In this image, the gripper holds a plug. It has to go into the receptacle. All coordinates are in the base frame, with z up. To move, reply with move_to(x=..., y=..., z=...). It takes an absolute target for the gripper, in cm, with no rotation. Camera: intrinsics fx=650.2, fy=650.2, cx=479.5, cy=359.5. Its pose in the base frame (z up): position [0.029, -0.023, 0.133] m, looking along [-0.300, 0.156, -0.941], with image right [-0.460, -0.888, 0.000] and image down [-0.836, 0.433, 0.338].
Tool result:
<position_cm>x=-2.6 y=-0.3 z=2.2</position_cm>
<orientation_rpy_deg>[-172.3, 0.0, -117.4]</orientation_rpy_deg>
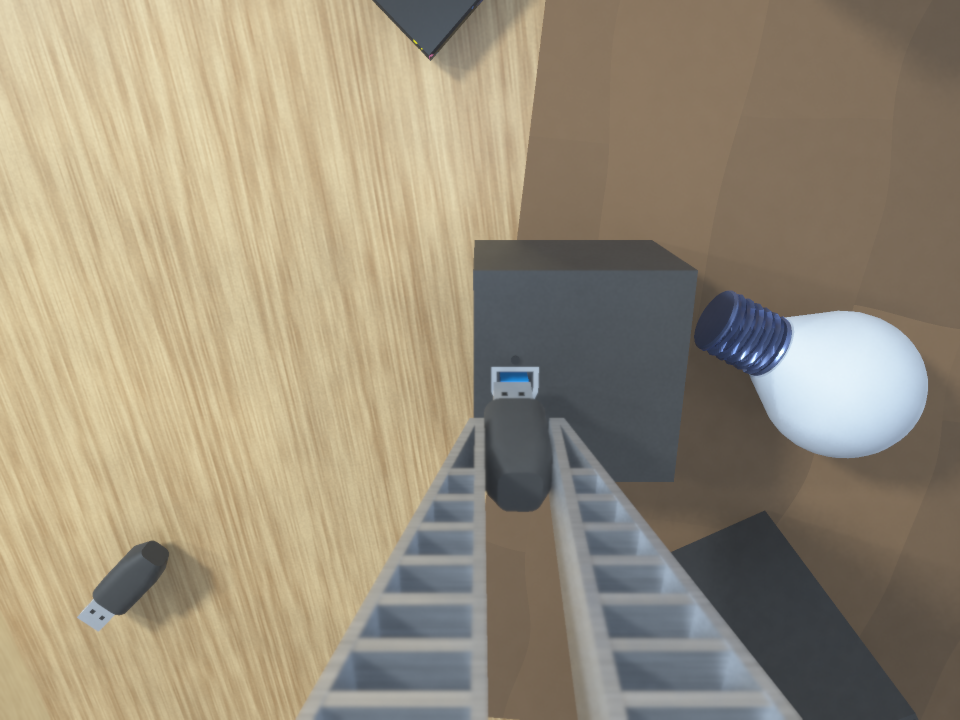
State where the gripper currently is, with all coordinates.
x=-2.6 y=-0.3 z=2.2

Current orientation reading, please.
[-172.3, 0.0, -117.4]

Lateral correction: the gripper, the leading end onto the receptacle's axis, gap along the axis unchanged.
move_to(x=-2.7, y=-0.4, z=2.2)
